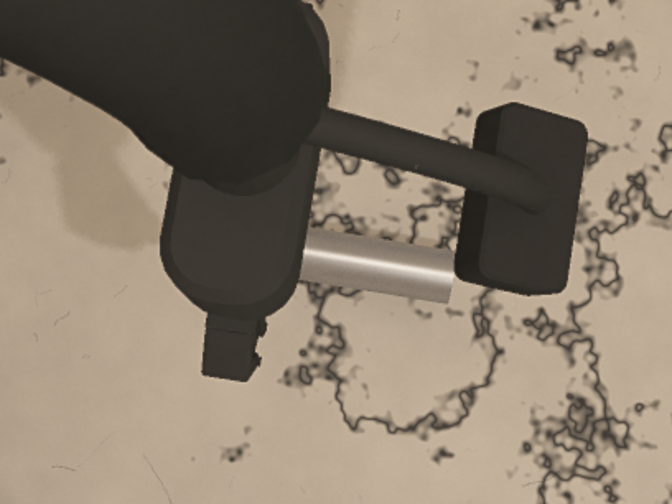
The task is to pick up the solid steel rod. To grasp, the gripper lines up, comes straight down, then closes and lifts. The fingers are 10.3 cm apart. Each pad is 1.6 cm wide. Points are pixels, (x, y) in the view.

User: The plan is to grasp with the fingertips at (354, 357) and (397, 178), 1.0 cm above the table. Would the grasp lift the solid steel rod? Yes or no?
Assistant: Yes
